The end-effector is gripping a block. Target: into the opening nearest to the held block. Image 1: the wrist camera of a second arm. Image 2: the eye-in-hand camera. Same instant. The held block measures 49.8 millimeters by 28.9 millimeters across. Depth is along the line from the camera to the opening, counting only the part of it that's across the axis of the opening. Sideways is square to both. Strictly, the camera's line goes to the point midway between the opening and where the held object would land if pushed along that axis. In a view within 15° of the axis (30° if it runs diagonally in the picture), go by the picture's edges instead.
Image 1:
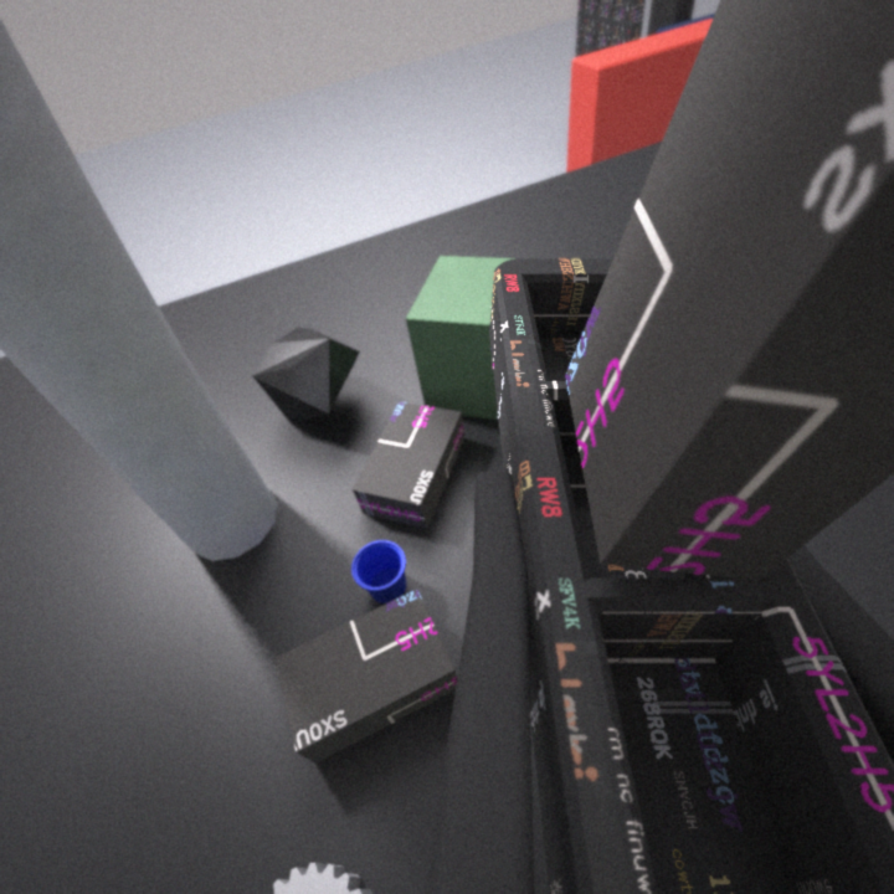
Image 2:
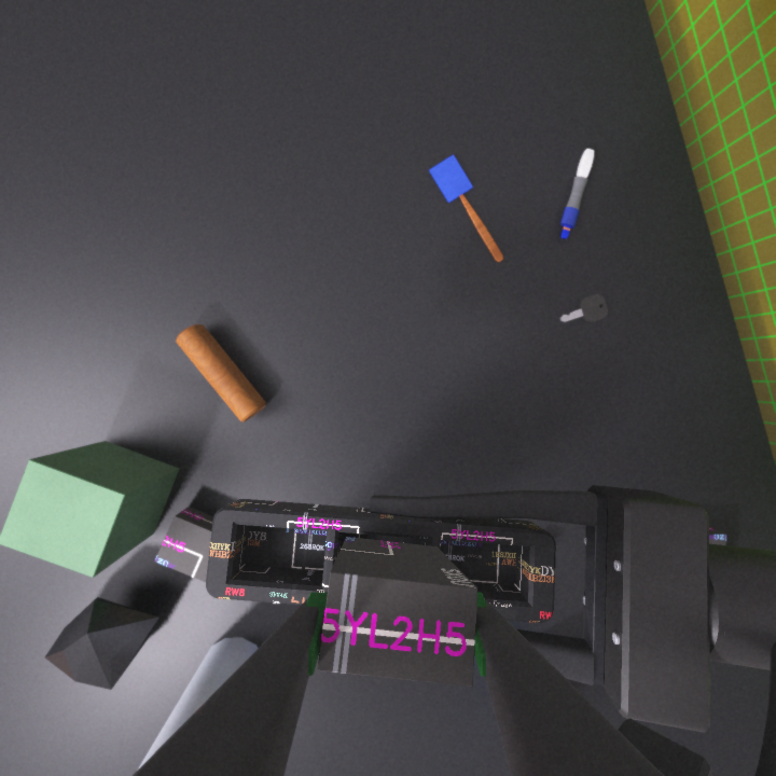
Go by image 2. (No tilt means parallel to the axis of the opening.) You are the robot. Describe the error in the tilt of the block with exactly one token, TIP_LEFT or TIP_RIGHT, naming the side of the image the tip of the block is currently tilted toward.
TIP_LEFT
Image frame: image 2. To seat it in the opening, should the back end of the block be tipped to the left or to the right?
left
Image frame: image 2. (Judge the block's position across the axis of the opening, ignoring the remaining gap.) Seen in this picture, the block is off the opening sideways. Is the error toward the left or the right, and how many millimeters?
Toward the right, 3.7 mm
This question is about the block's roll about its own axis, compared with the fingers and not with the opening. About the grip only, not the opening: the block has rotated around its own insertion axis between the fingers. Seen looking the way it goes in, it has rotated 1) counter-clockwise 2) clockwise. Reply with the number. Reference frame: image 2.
2
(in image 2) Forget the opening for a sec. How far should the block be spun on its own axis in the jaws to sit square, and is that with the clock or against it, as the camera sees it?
6 degrees against the clock
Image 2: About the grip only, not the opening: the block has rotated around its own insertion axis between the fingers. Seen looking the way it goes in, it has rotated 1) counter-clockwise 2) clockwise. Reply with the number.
2
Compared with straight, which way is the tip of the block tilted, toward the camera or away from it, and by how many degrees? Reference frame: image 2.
Away from the camera, 8°
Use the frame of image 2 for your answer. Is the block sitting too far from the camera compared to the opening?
Yes
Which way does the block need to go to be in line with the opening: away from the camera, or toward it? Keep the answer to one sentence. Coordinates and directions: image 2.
It needs to go toward the camera.
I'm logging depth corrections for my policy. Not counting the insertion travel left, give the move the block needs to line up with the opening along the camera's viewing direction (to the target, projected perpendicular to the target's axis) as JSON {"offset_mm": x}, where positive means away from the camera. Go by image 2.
{"offset_mm": -0.9}
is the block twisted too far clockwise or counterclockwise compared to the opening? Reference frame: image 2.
clockwise
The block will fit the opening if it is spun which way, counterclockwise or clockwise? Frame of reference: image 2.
counterclockwise
